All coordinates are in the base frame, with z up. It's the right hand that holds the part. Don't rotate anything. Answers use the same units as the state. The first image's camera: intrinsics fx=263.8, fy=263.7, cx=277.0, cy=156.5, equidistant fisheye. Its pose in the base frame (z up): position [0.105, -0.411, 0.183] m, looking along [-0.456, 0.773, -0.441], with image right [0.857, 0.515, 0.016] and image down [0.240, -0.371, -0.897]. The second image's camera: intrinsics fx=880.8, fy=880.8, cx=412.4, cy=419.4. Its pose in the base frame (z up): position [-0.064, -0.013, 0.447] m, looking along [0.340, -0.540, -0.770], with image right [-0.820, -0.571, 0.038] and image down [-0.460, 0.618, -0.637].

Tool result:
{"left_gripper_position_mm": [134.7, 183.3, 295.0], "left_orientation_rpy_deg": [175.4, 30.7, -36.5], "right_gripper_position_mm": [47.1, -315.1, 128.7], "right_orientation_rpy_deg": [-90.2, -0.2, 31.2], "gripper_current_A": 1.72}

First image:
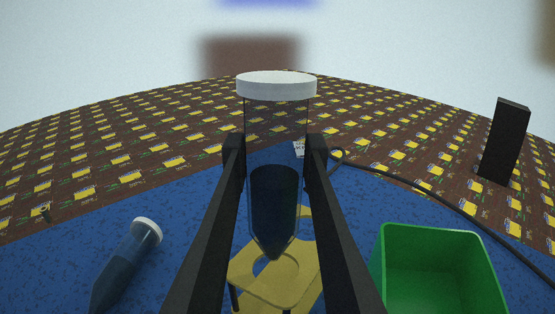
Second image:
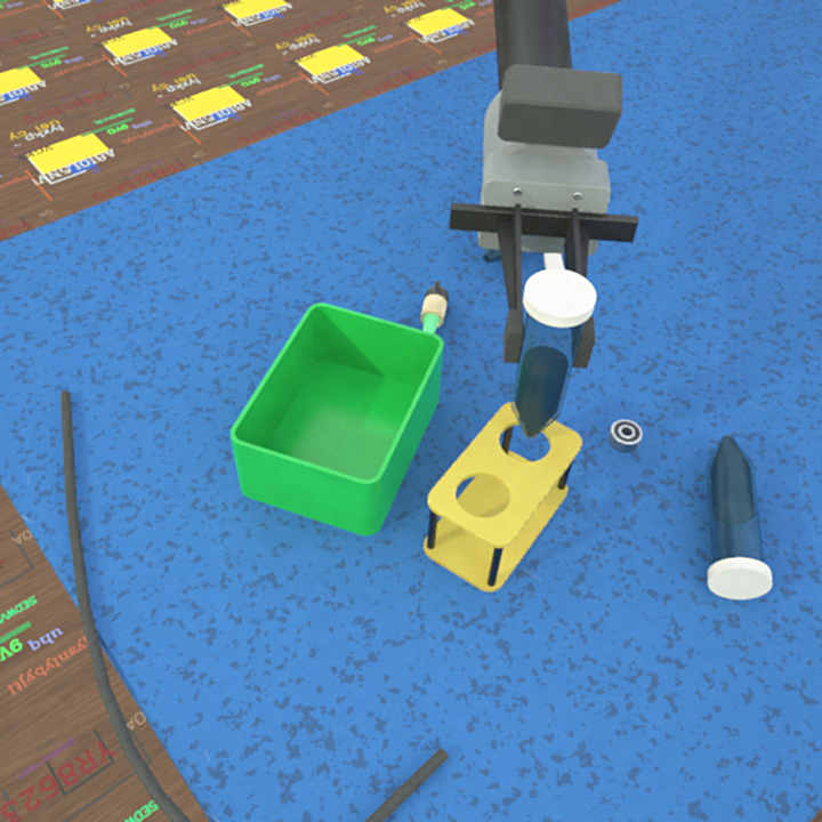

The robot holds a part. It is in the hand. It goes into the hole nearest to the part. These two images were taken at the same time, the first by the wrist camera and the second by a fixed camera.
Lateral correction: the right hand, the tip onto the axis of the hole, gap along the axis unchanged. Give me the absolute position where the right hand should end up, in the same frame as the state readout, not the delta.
[49.3, -315.3, 128.7]
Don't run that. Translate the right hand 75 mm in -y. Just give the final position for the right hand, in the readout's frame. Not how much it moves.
[47.1, -390.1, 128.7]
